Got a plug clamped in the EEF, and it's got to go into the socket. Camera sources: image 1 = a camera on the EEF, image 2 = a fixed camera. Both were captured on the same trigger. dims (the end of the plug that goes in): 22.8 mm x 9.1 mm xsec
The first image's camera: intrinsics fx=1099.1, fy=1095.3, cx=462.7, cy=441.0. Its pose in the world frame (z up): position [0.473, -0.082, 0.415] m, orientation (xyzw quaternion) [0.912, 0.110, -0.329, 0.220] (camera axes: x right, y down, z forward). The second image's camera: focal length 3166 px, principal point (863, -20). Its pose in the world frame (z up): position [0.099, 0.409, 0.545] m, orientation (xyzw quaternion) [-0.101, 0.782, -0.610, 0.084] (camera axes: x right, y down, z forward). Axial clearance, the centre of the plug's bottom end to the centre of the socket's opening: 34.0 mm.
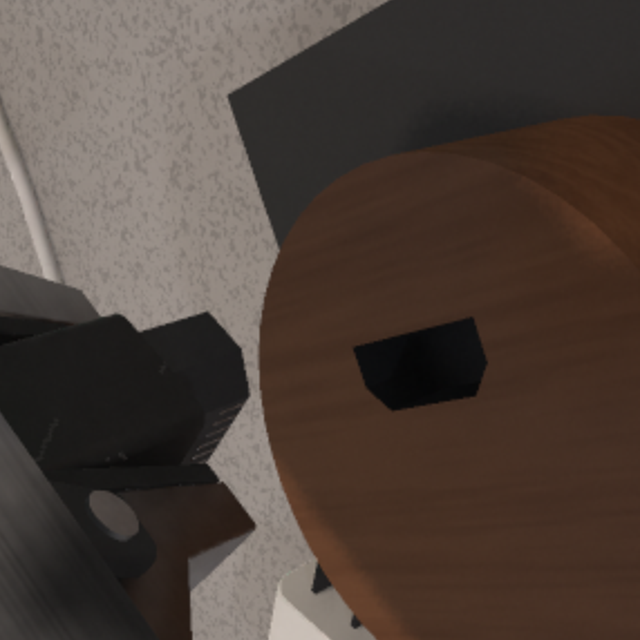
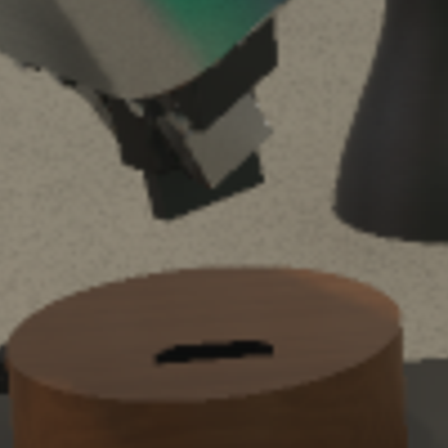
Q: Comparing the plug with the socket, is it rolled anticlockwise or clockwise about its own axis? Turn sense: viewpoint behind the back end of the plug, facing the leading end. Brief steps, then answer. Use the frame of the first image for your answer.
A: Across its leading end, its midline runs from (169, 380) to (221, 441)
Matched to the socket, that would run from (181, 371) to (209, 450)
So it's rolled about 31° anticlockwise
=> anticlockwise
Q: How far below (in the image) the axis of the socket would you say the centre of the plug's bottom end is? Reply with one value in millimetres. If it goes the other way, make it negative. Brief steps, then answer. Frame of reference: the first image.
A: Leading end at (195, 411), socket at (420, 368)
Gap along the axis ≈ 34.0 mm
Pushed straight in, it lands at (408, 330)
Its miss has a component of 39.9 px toward the top of the picture
Scale that way ≈ 7.66 px/mm
Offset = 39.9 / 7.66 = 5.2 mm
=> -5.2
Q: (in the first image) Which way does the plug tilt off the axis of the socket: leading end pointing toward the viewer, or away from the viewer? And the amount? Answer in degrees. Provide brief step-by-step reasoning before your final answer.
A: If it were straight, the plug would be seen about 58° from end-on
It's seen about 50° from end-on
Its back end leans 58 - 50 = 8° toward the viewer, so its leading end points away from the viewer
=> away, 8 deg
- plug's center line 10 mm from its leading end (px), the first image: (124, 439)
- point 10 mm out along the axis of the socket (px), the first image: (366, 391)
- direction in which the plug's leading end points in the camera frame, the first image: [0.53, -0.31, 0.79]
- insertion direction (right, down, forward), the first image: [0.65, -0.33, 0.69]
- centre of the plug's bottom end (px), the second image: (204, 199)
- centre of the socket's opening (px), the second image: (214, 351)
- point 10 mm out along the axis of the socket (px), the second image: (211, 304)
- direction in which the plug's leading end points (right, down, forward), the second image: [0.16, 0.95, 0.27]
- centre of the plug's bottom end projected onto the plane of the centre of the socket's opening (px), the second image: (214, 360)
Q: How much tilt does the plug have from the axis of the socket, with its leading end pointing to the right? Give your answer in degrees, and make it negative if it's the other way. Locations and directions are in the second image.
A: 9
